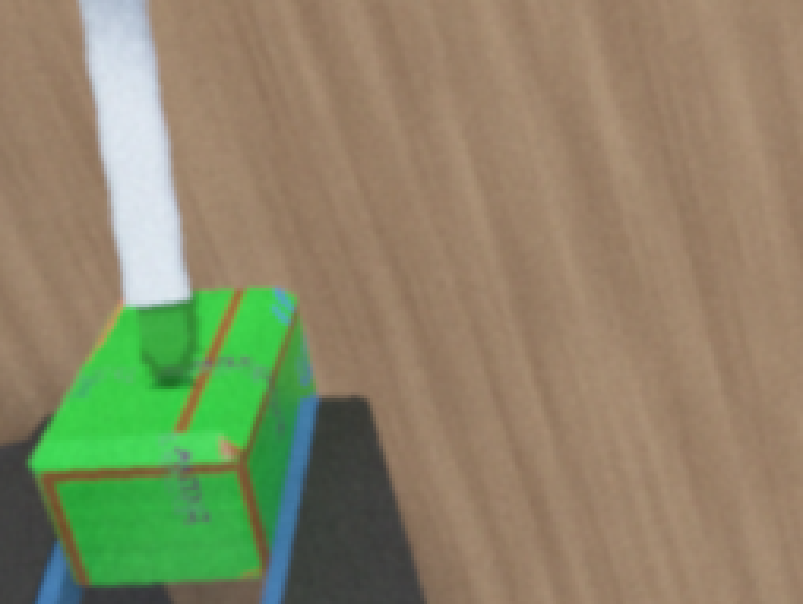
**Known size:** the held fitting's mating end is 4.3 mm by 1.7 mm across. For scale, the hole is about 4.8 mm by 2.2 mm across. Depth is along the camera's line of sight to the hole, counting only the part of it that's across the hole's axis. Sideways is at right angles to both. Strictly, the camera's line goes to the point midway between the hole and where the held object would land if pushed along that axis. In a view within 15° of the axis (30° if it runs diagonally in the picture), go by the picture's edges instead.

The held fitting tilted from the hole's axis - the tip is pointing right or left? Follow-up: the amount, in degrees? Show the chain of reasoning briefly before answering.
Tip at (168, 363)
30 mm back along its center line: (119, 40)
If it were straight, that would be at (82, 62)
The difference has a component of 43.6 px right
At about 12.09 px/mm, that's 43.6 / 12.09 = 3.6 mm
Its tail end leans asin(3.6 / 30) = 7° that way, so its tip points left
Answer: 7° left
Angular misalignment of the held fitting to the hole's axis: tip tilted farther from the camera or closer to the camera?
closer
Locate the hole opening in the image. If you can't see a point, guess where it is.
(173, 382)
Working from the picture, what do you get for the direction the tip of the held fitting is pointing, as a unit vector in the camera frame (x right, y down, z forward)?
[0.07, 0.97, 0.22]
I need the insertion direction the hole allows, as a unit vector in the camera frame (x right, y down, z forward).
[0.04, 0.82, 0.57]
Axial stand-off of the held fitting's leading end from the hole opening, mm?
2.1 mm
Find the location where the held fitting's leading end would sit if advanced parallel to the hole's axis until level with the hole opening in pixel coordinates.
(173, 382)
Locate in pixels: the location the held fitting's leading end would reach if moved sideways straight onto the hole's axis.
(168, 363)
